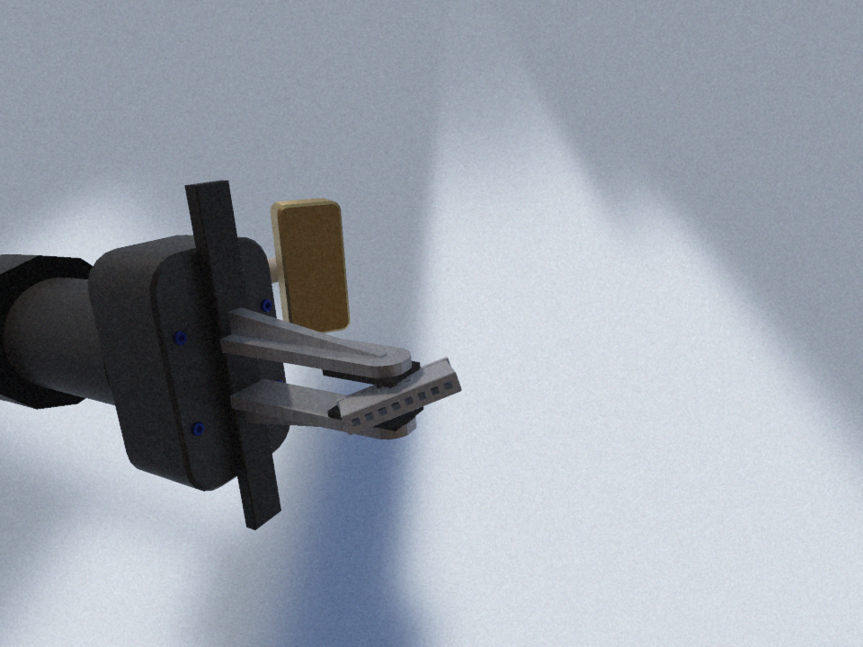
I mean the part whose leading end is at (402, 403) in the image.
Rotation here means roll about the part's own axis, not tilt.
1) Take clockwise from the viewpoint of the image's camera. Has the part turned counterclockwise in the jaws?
yes

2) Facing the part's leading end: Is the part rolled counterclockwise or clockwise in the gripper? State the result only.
counterclockwise
